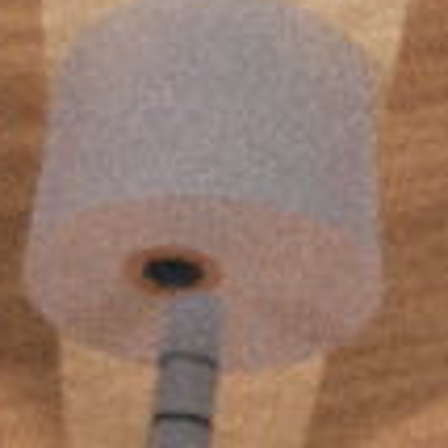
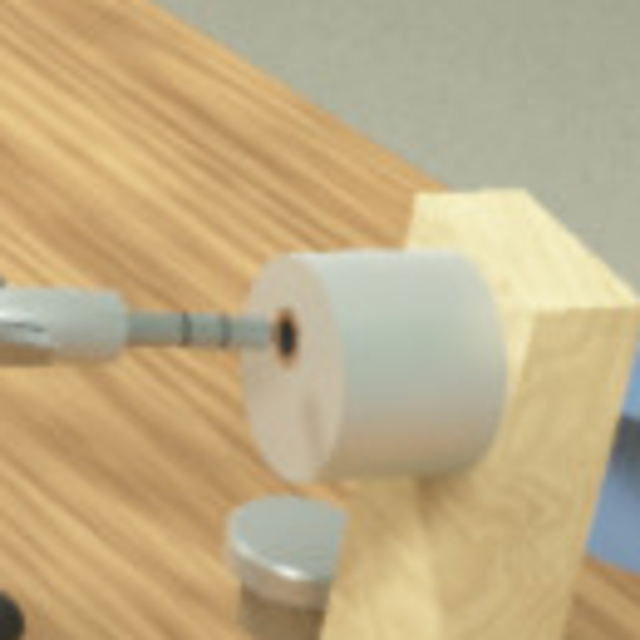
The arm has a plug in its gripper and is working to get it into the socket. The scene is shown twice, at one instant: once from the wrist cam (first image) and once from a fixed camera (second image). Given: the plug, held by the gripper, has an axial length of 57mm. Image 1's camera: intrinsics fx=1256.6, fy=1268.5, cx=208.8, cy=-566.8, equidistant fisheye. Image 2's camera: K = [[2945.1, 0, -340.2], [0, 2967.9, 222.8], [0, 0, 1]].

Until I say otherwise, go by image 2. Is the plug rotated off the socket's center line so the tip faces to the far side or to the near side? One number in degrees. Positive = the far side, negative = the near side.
0
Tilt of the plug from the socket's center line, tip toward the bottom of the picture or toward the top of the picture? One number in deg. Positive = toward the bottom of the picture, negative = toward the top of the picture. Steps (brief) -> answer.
Tip at [268, 333]
30 mm back along its center line: [112, 328]
If it were straight, that would be at [112, 340]
The difference has a component of 12.4 px toward the top of the picture
At about 5.7 px/mm, that's 12.4 / 5.7 = 2.2 mm
Its back end leans asin(2.2 / 30) = 4° that way, so its tip points toward the bottom of the picture
Answer: 4
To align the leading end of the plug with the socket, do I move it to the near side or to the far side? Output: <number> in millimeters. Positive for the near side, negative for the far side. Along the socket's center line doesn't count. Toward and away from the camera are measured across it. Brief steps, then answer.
Image 2: tip at [268, 333], socket at [286, 337]
Image 1: tip at [196, 301], socket at [173, 273]
Let g be the gap along the axis, d the offset away from image 2's camera, and s the offset downward in image 2
s ≈ -0.9 mm
In image 2 it looks 3.1 mm out along the axis: 0.9 g + 0.44 d = 3.1
In image 1 it looks 2.8 mm across the axis (right is positive): -0.86 d + 0.51 s = 2.8
Solving: g = 5.3 mm, d = -3.8 mm
Answer: -3.8
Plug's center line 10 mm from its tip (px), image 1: [187, 375]
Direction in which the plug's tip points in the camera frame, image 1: [0.09, -0.27, 0.96]
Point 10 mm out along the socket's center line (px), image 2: [235, 340]
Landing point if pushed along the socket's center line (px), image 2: [295, 332]
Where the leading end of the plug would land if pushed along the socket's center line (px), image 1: [199, 262]
